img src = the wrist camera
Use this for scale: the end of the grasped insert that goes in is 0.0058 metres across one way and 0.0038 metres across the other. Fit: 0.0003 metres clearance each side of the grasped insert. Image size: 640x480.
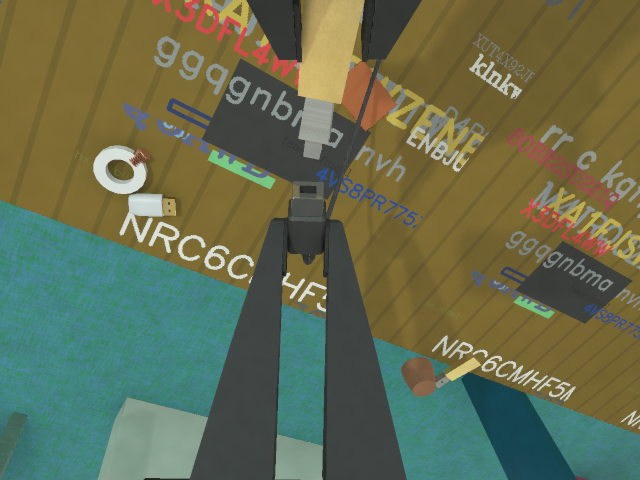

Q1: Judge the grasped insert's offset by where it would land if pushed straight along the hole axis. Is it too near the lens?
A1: No

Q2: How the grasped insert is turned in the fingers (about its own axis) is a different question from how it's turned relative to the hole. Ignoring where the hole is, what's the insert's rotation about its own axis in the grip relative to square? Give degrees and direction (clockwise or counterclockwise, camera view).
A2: 9.1° clockwise

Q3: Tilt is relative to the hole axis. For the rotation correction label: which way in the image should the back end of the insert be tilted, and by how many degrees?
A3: Left, 4.5°

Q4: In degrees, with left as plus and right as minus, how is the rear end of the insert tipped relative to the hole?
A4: -4.5°

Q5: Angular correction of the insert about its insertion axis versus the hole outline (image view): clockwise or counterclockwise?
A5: counterclockwise

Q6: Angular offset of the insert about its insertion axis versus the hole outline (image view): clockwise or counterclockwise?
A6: clockwise

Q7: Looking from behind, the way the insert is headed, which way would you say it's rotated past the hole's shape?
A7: Clockwise.

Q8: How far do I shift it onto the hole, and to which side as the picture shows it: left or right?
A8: 0.8 mm to the left
